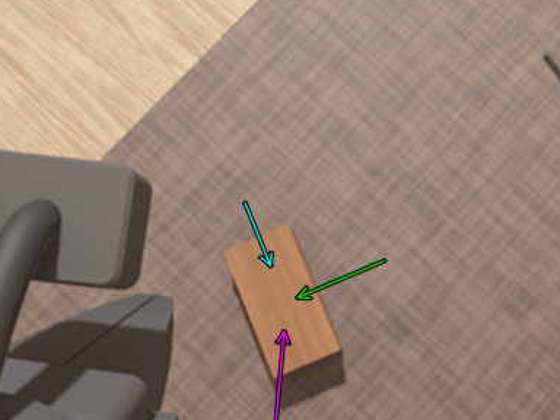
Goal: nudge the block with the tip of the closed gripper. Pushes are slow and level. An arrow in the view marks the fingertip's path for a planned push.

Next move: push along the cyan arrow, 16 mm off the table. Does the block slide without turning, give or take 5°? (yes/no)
yes
